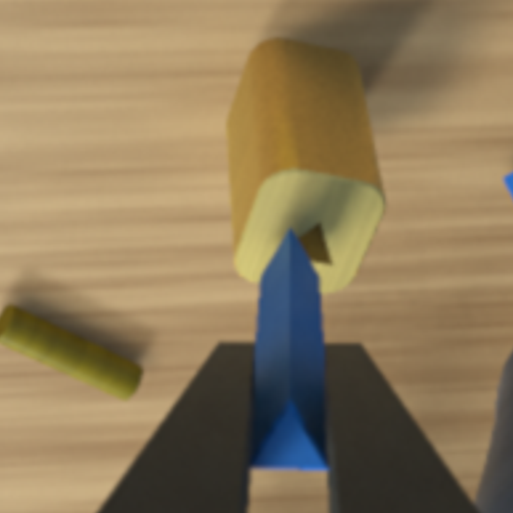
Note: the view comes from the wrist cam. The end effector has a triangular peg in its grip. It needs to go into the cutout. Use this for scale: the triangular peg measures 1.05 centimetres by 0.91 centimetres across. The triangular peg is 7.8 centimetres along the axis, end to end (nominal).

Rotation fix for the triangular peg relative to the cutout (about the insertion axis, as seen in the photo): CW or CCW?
CW

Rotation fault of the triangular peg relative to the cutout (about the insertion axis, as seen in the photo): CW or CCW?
CCW

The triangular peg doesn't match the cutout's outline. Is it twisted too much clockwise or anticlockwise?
anticlockwise

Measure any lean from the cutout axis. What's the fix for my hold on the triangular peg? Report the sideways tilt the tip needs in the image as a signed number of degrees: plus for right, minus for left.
-2°

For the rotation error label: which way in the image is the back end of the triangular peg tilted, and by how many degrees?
Left, 2°

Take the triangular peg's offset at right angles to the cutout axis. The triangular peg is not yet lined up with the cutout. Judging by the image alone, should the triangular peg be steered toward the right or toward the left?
Toward the right

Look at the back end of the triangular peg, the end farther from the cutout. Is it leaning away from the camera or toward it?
Toward it
